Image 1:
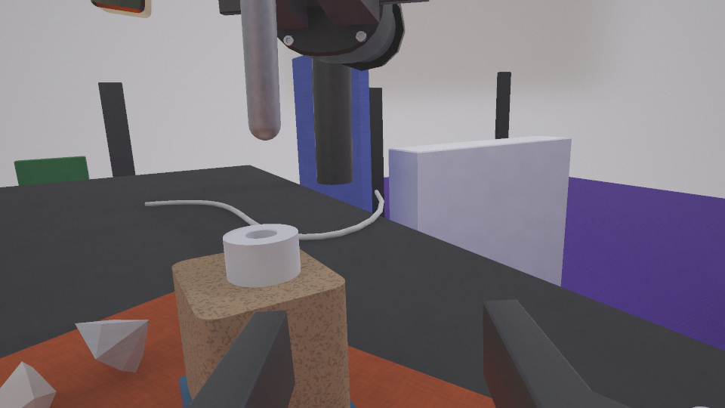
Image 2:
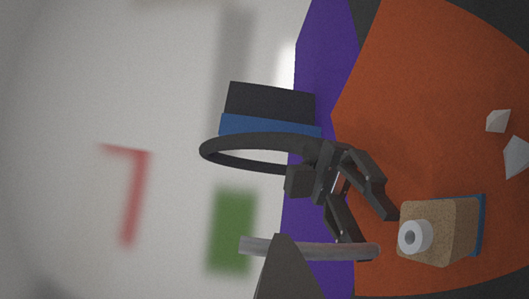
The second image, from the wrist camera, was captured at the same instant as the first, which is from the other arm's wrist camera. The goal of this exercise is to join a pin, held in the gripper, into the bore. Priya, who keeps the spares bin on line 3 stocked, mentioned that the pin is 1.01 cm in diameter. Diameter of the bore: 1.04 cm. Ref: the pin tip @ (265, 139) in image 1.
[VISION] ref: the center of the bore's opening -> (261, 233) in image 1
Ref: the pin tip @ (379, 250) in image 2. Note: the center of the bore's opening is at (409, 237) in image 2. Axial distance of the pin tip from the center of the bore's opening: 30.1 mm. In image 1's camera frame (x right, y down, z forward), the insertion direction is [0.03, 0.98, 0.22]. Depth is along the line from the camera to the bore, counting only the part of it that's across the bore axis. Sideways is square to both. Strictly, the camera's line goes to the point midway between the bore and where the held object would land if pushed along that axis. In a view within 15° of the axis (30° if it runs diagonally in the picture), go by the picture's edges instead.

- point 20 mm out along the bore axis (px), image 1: (255, 173)
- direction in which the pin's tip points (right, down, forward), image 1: [-0.02, 0.94, 0.33]
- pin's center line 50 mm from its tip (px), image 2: (299, 250)
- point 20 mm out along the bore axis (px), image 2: (389, 240)
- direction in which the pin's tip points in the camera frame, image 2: [0.99, 0.12, -0.05]
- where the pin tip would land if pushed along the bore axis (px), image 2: (410, 244)
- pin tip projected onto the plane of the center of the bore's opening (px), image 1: (272, 229)
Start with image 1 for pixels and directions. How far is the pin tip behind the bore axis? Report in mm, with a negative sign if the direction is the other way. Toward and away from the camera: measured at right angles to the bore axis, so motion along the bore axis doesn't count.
+3.3
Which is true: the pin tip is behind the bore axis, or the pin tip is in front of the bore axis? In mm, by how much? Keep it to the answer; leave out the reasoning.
behind, 3.3 mm
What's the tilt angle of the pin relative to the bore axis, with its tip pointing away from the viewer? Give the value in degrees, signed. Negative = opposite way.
+7
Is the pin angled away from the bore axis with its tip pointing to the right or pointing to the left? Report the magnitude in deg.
left, 1°
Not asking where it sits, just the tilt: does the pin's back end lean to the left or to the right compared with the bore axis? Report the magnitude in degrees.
right, 1°
